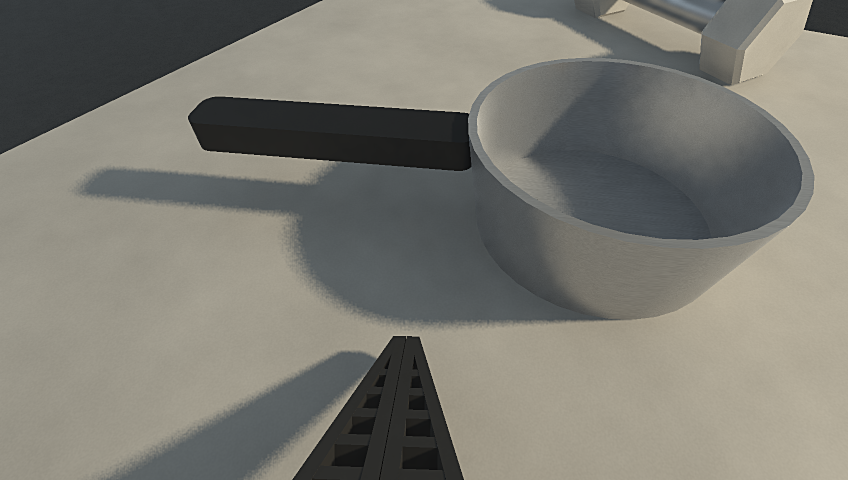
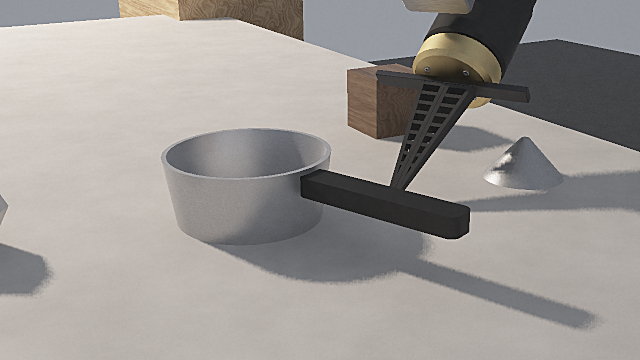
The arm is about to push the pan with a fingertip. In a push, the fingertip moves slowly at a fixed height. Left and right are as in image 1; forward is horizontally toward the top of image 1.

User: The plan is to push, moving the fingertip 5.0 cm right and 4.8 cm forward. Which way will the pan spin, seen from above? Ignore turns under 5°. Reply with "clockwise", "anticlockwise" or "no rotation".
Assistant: no rotation
